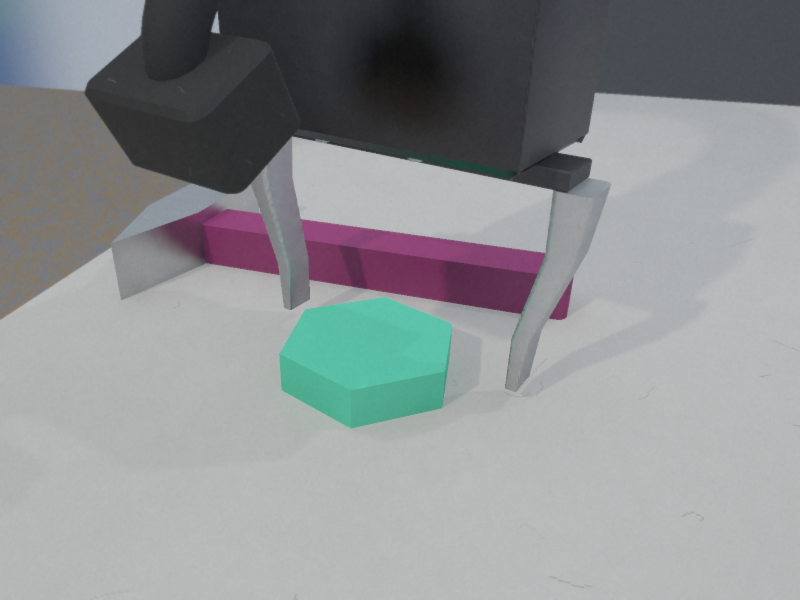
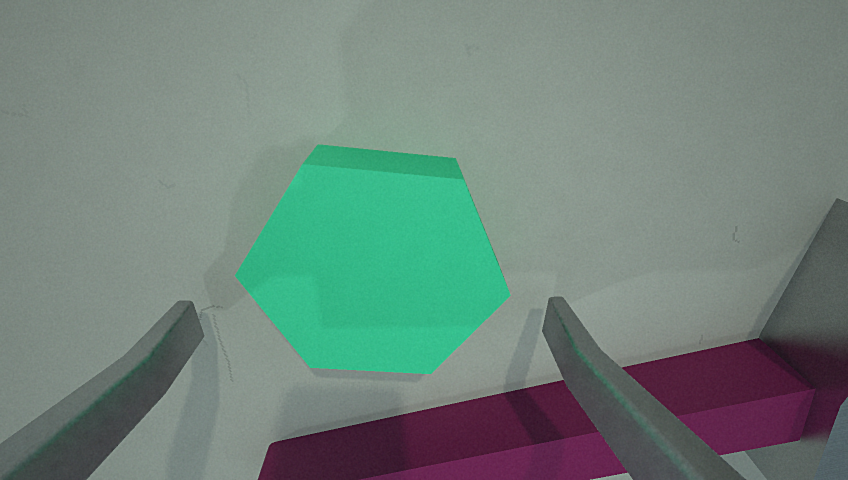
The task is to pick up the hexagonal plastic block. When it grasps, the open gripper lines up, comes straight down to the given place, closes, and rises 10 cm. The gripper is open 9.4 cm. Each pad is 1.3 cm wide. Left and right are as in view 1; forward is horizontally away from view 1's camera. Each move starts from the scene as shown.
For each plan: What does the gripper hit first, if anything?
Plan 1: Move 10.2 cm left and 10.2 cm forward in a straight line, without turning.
The hexagonal plastic block
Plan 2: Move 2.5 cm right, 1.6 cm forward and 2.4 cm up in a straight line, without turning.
Nothing
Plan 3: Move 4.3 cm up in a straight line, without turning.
Nothing
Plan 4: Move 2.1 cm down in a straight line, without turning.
The table
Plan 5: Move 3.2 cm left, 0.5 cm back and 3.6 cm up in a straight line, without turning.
Nothing
